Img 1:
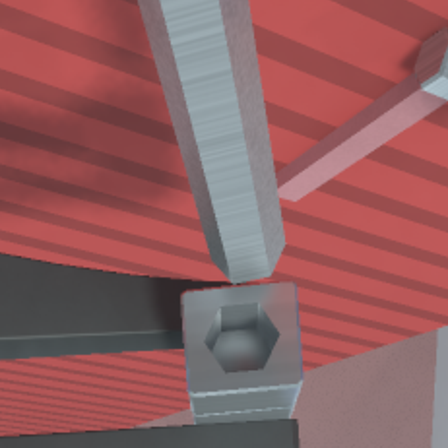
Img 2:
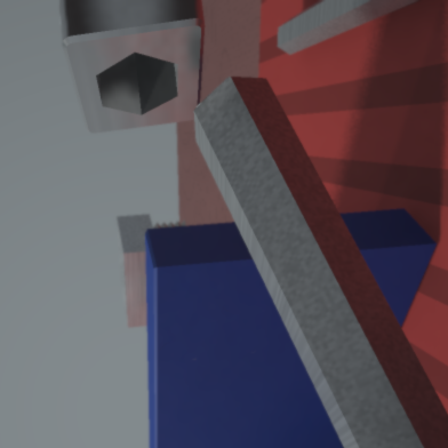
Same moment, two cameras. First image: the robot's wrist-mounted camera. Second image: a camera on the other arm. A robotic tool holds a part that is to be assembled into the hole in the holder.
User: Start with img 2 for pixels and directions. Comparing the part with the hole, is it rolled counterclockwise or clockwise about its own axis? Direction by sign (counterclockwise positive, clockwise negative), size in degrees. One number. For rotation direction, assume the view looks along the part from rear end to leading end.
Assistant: 3
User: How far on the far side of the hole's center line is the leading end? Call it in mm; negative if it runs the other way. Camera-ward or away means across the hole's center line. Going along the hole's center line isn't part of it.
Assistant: 2.4
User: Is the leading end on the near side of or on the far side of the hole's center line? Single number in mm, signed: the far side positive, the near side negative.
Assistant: 2.4
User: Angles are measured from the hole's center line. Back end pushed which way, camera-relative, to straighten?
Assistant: Away from the camera.
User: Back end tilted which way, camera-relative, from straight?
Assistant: Toward the camera.
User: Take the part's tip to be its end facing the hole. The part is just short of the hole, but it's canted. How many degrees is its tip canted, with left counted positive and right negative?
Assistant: +16°
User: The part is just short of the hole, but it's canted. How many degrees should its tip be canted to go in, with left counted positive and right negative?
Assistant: -16°
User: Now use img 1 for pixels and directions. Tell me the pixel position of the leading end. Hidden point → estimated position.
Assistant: (248, 254)
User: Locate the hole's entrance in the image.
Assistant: (241, 337)
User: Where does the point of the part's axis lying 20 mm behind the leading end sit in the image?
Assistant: (224, 140)
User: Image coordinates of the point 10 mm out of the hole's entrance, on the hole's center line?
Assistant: (243, 314)
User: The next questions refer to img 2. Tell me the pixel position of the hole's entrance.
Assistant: (138, 86)
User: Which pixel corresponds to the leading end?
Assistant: (227, 106)
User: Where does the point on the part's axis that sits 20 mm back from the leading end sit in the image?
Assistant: (303, 255)
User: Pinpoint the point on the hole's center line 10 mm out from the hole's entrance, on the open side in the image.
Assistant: (147, 172)
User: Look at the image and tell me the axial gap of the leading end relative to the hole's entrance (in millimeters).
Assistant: 2.7
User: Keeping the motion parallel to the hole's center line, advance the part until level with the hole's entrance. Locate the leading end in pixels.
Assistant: (224, 84)
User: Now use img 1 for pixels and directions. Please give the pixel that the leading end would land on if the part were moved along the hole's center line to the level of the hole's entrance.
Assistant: (248, 262)
